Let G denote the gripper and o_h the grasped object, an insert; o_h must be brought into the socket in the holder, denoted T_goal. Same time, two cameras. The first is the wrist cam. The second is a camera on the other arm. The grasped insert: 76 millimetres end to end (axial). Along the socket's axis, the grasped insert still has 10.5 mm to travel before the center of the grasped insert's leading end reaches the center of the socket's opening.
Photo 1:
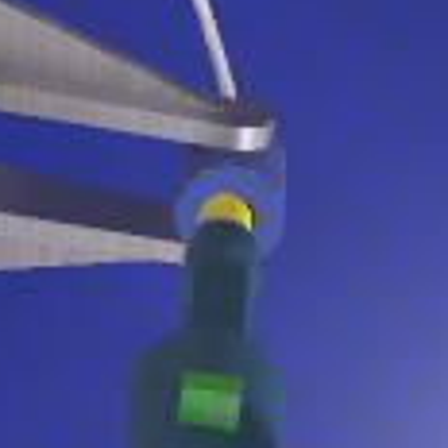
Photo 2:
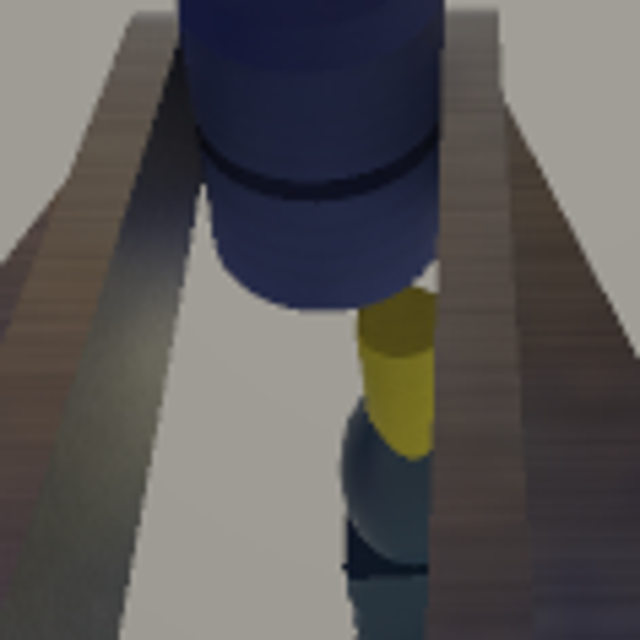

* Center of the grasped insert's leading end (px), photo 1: (225, 217)
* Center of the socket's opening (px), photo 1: (228, 218)
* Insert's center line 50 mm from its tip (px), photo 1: (206, 390)
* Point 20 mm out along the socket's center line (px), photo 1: (220, 278)
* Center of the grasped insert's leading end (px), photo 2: (402, 320)
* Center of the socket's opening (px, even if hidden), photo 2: (331, 223)
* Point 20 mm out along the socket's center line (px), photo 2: (345, 391)
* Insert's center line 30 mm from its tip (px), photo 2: (427, 531)
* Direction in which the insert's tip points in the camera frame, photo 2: [-0.03, -0.73, -0.68]
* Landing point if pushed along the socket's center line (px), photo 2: (398, 227)
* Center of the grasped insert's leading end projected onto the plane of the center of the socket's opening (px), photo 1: (229, 188)

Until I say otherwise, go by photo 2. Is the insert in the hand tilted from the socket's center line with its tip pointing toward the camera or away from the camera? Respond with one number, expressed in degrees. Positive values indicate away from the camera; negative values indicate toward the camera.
-1

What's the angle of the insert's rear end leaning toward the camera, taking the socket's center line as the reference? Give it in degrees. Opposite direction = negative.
-1

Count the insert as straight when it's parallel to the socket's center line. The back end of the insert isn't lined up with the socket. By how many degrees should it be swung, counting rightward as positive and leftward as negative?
-2°

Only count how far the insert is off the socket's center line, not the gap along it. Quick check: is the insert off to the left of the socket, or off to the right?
It's off to the right.

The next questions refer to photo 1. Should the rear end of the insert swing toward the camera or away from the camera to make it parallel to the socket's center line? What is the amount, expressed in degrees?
Away, 2°

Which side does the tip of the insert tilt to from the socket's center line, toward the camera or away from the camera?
Away
